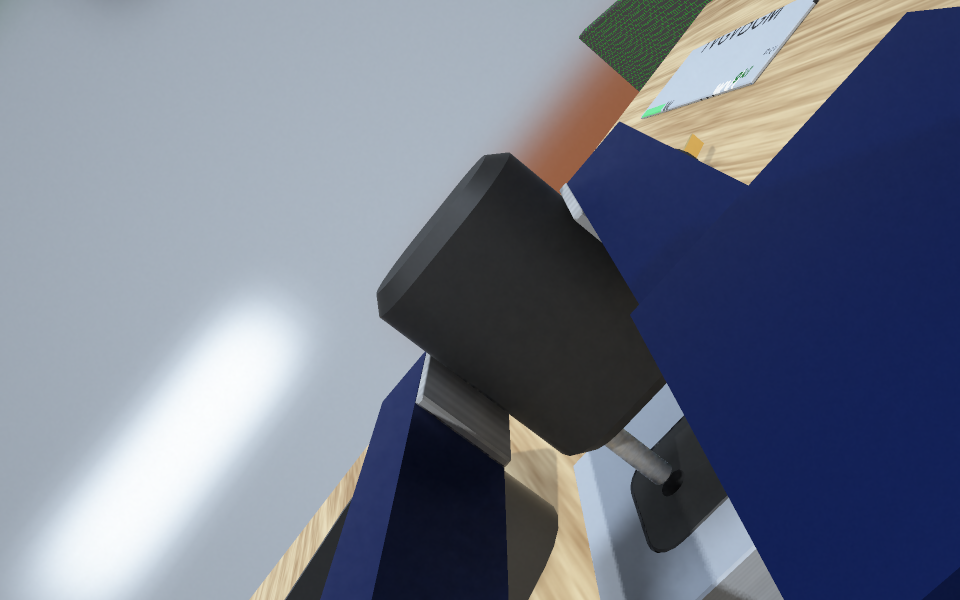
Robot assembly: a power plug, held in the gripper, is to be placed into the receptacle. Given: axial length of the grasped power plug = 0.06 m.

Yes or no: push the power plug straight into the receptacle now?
Yes. It's lined up and straight, so guide it straight in.
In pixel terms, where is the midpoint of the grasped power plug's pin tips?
[702, 438]
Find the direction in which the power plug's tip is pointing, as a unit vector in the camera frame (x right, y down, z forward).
[0.78, 0.60, 0.19]
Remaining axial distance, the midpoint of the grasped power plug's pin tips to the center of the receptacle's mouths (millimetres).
2.0 mm
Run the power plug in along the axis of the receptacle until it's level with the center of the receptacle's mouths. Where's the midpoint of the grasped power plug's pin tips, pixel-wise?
[710, 445]
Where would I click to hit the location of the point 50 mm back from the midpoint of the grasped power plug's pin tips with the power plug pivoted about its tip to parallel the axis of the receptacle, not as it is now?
[479, 263]
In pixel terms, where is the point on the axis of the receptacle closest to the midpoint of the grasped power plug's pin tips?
[702, 439]
